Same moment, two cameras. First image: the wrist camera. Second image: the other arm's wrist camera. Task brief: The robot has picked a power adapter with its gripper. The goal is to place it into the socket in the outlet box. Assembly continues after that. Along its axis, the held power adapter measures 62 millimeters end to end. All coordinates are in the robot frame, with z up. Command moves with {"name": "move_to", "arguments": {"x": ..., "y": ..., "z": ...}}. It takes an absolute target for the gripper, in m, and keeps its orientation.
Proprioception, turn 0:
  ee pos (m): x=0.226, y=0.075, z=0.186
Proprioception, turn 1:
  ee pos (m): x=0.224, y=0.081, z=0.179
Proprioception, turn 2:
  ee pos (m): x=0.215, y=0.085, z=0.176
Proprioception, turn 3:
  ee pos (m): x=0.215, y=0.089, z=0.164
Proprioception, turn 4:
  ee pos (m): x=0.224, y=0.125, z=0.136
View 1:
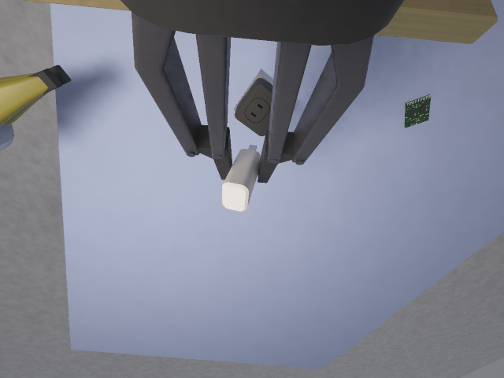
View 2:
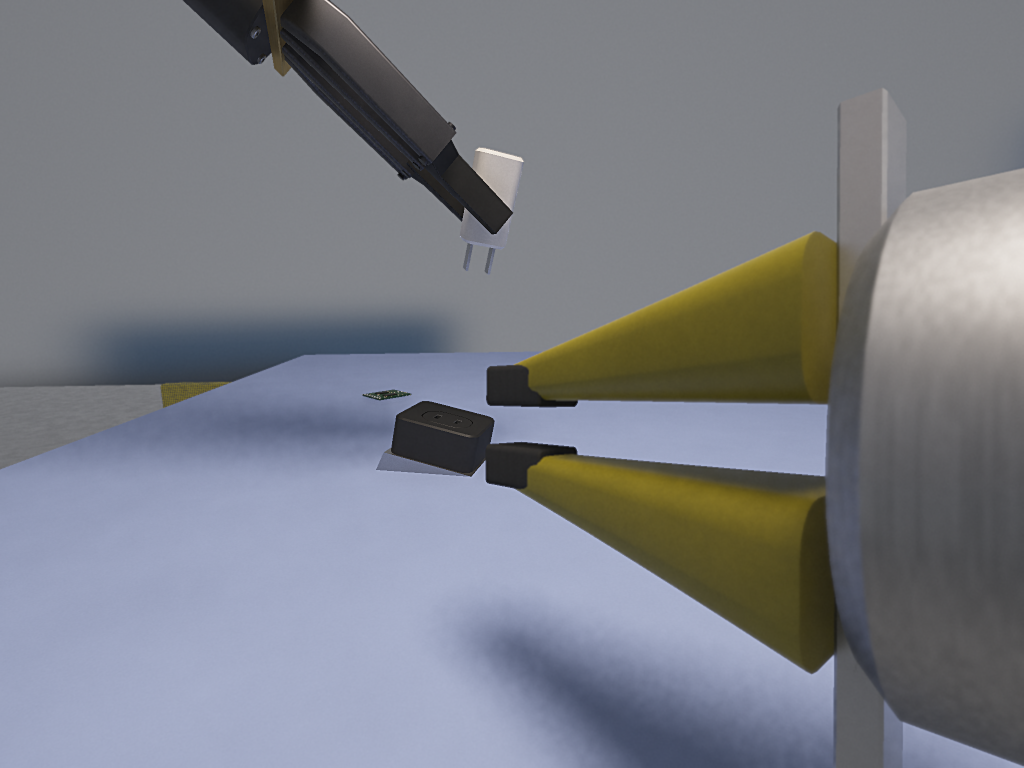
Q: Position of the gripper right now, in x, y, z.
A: x=0.224, y=0.125, z=0.136
